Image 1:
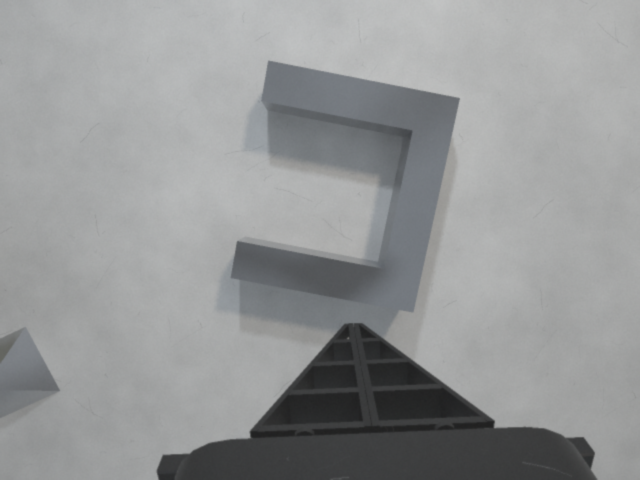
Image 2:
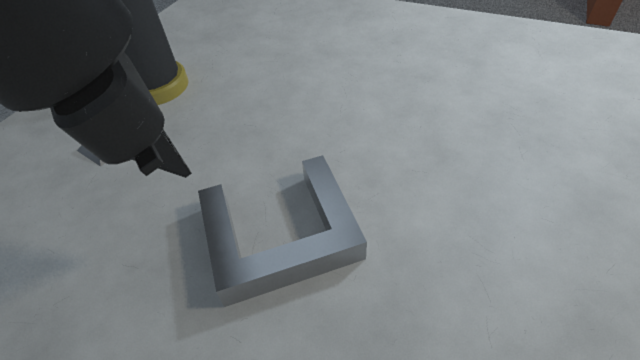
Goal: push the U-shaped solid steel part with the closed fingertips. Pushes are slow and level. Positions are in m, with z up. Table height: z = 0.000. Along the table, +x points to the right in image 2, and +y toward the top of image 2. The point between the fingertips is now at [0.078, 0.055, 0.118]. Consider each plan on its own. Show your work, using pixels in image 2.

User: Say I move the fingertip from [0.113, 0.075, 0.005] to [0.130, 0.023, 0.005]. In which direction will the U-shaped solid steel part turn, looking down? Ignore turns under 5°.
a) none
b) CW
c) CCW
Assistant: Center of mass: [282, 233]
Path: [264, 237] to [279, 287]
Looking along the push, its line passes 0.016 m right of the center of mass.
Pushing on the right turns it counterclockwise.
Answer: c

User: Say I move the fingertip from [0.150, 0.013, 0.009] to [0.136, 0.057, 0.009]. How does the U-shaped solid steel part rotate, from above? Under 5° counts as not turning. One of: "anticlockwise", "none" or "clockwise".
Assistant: Center of mass: [282, 233]
Path: [301, 296] to [287, 250]
The line of the push goes through the center of mass.
That leaves almost no lever to turn it.
Answer: none

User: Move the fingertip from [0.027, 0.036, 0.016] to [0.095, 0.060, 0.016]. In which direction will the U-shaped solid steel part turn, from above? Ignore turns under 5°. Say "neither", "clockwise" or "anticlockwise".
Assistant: Center of mass: [282, 233]
Path: [160, 270] to [240, 245]
The line of the push goes through the center of mass.
That leaves almost no lever to turn it.
Answer: neither

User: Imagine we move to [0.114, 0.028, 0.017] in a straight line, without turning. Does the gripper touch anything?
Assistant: Path of the gripper's tip: [187, 172] to [258, 275]
Height above the table: 0.118 m to 0.017 m
After 0.098 m, a finger hits the U-shaped solid steel part at [248, 267].
Answer: Yes.

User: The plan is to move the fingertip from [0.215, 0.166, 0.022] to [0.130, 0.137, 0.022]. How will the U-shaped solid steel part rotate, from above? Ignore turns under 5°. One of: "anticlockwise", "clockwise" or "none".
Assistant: Center of mass: [282, 233]
Path: [365, 152] to [284, 176]
Looking along the push, its line passes 0.061 m right of the center of mass.
Pushing on the right turns it counterclockwise.
Answer: anticlockwise
